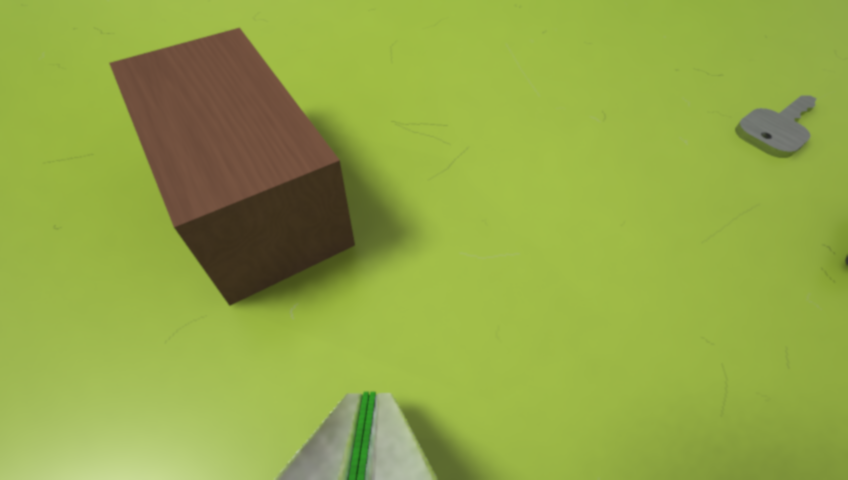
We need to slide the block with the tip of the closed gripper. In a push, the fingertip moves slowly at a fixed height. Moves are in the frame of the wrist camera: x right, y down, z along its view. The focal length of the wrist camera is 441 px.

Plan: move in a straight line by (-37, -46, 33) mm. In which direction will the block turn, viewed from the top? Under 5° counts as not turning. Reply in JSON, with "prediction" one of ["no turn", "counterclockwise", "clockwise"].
{"prediction": "no turn"}
